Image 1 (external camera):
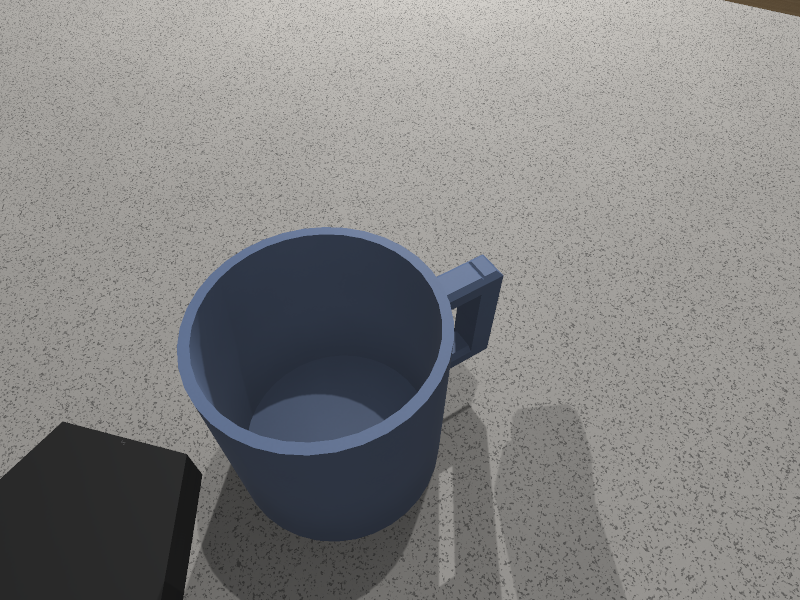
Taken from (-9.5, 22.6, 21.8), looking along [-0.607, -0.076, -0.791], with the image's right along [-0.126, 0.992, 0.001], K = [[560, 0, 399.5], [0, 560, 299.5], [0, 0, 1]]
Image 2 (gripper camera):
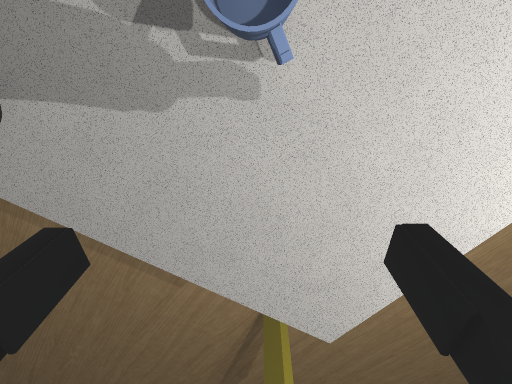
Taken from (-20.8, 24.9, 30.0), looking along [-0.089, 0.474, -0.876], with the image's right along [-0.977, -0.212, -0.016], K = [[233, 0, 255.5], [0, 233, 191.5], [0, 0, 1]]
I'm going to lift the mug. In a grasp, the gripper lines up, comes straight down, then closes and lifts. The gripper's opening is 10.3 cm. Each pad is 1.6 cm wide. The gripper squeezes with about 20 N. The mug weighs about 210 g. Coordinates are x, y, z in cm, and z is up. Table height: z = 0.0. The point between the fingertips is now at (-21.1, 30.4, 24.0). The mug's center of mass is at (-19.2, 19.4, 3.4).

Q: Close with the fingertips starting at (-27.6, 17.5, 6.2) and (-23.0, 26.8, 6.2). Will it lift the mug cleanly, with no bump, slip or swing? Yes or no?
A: No
